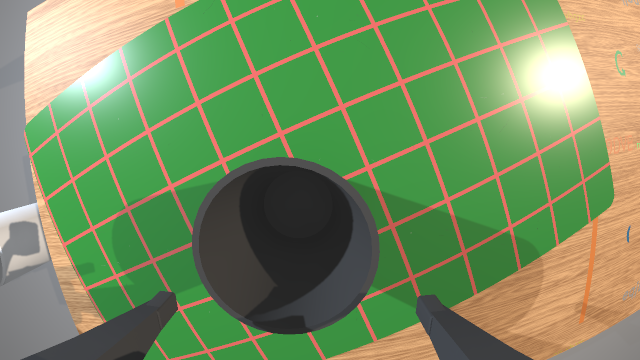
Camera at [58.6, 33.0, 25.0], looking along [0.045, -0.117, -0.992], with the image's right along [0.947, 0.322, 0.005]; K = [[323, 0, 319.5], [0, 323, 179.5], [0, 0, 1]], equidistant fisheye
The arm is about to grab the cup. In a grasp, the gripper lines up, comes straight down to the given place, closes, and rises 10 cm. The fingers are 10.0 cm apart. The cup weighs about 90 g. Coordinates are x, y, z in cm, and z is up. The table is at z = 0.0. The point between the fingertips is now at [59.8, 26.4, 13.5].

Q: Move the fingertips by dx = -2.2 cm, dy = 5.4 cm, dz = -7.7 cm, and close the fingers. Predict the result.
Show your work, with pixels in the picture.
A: Open fingertips: [214, 153] and [378, 153]
Their height above the table: 5.8 cm
Way in: clear.
The fingers overlap it by 5.5 cm from their tips.
They meet a corner or a slope.
That's too steep for friction to hold.
Answer: It slips out as the fingers close.

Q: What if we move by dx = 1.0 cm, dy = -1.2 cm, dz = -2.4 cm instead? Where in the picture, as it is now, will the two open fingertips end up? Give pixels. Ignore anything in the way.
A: [210, 306] and [410, 306]

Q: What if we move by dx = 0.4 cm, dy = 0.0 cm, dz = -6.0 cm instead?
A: [222, 256] and [393, 256]
